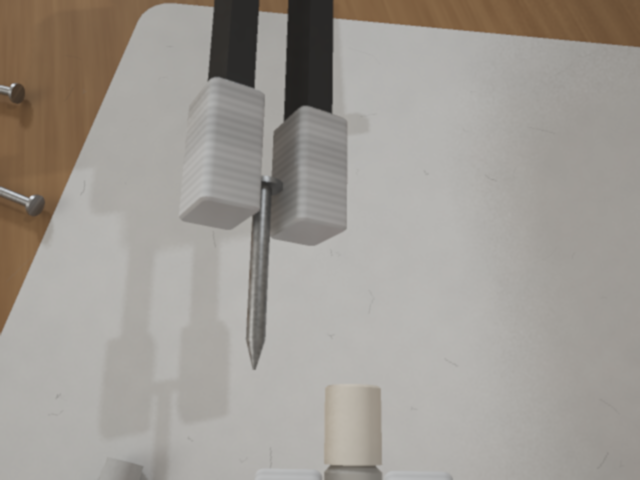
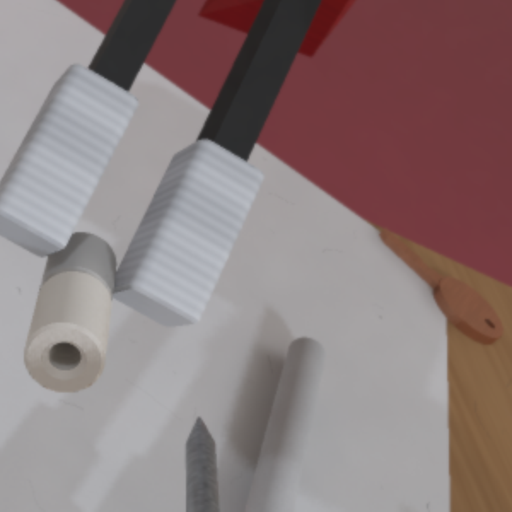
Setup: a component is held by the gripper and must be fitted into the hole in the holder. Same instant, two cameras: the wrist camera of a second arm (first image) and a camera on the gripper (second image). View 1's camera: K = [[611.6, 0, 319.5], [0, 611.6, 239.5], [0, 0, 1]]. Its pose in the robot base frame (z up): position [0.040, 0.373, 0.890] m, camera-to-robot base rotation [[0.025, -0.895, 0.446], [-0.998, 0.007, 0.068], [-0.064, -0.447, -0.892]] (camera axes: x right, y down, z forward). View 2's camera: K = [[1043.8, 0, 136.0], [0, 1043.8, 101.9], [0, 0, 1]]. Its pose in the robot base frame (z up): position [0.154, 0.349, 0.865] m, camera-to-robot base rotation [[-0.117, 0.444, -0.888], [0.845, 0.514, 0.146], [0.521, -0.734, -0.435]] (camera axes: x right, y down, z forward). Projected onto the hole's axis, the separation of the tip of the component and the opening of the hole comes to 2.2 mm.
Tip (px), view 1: x=254, y=370
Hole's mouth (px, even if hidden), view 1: x=352, y=386
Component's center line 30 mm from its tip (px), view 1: x=262, y=198
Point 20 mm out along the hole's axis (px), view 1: x=352, y=269
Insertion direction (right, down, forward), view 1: [-0.01, 0.95, -0.31]
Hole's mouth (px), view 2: x=63, y=360
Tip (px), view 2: x=199, y=418
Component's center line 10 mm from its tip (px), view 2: x=201, y=477
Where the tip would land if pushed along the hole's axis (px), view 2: x=199, y=406
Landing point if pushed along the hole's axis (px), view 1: x=253, y=383

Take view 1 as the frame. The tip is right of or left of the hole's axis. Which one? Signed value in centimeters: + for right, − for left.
-1.6

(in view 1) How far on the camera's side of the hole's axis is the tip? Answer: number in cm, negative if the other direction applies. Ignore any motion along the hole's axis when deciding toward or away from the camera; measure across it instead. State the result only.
0.2

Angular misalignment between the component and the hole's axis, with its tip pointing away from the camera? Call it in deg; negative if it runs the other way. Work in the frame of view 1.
1

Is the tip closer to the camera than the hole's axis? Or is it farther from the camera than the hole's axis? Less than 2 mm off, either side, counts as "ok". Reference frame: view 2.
Farther

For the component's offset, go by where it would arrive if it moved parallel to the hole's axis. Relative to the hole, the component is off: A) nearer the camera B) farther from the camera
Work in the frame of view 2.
B
